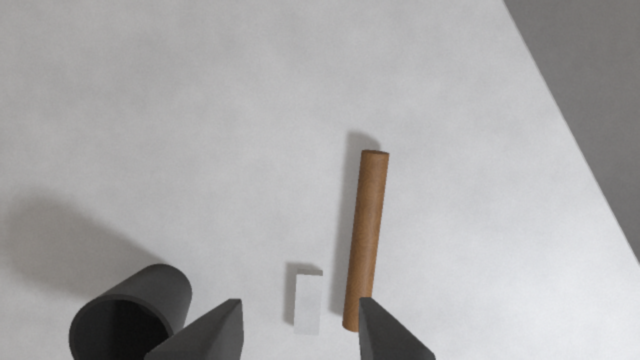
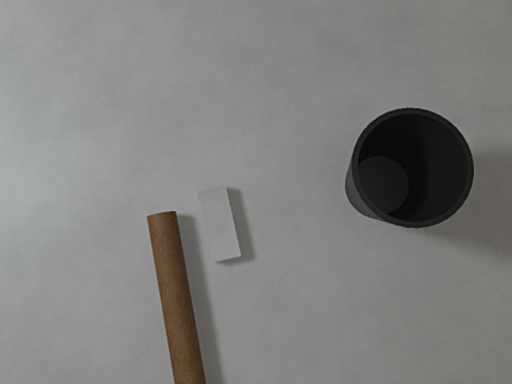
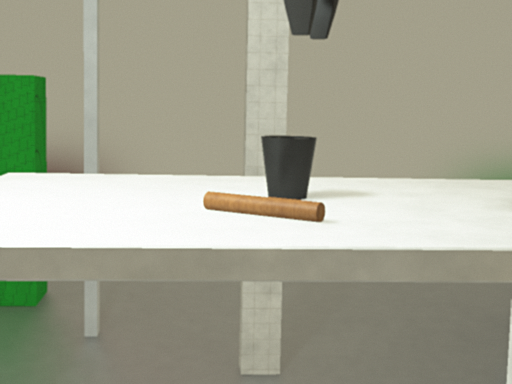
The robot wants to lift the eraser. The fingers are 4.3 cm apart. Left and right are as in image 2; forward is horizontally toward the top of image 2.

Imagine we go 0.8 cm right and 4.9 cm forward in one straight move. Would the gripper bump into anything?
No.
